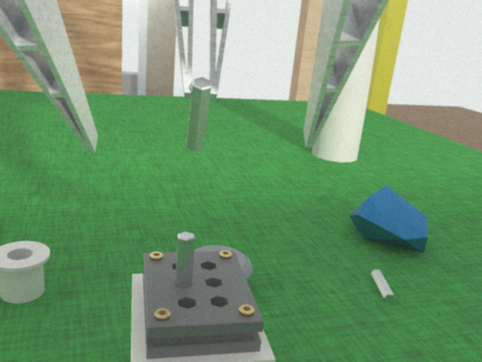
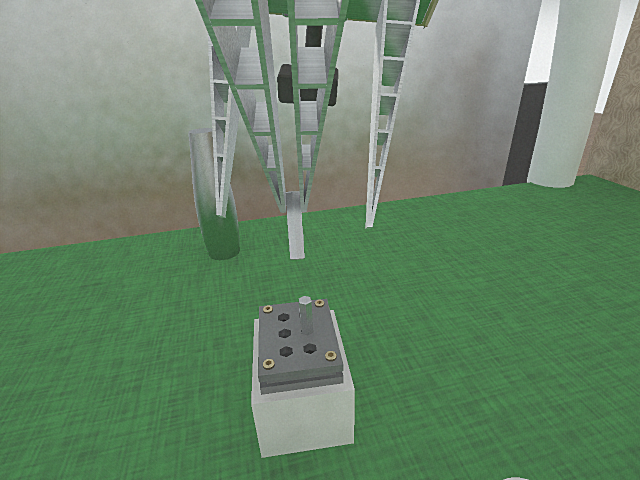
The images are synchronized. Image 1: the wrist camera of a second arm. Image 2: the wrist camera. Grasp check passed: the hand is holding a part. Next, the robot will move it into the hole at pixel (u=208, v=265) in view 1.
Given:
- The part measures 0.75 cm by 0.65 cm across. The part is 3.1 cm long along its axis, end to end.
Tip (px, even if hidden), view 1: (194, 146)
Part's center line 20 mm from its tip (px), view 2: (294, 215)
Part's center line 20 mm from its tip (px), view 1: (199, 106)
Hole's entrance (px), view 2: (286, 351)
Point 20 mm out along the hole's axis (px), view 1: (212, 224)
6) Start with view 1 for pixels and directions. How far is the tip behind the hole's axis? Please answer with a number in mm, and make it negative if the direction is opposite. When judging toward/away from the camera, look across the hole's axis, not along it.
-2.8
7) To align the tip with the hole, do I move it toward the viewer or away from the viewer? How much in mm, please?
2.8 mm away
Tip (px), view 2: (297, 259)
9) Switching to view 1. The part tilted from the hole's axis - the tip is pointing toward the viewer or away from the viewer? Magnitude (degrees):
28° away
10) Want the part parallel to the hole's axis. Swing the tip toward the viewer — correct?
Yes
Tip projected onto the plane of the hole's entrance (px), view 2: (304, 347)
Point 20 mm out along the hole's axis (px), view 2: (282, 322)
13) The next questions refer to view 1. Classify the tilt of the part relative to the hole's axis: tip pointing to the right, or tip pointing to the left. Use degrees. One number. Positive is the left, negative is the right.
3
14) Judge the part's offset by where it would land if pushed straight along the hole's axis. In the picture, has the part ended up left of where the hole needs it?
Yes
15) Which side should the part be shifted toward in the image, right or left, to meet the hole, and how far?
Right, 9.6 mm
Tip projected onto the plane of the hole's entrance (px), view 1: (186, 267)
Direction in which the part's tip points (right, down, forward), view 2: [0.07, 1.00, 0.01]
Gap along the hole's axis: 55.0 mm
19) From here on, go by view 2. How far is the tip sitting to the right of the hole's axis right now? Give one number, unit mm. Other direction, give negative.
9.9
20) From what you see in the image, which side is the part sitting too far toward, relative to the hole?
The right
